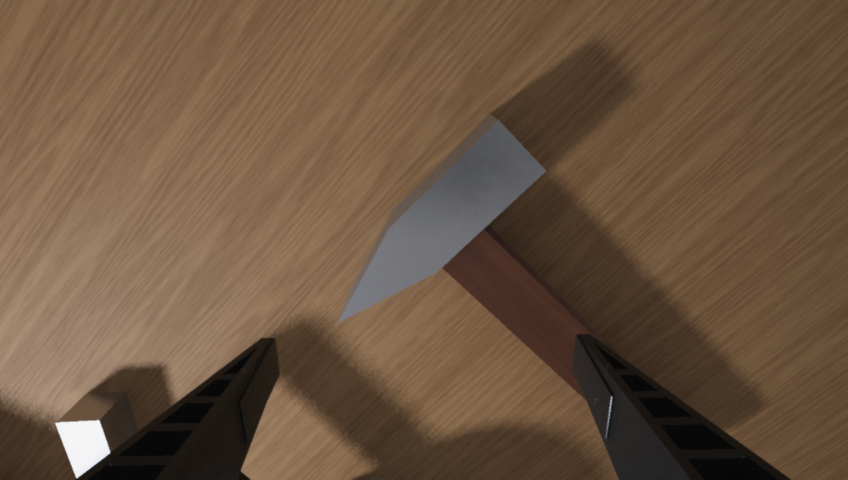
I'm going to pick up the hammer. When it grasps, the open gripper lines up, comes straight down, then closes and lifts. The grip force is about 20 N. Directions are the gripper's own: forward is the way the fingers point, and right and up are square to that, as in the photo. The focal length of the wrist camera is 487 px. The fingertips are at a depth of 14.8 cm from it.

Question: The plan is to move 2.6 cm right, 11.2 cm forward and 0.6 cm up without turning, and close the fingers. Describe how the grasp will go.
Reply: A finger hits the hammer on the way in.
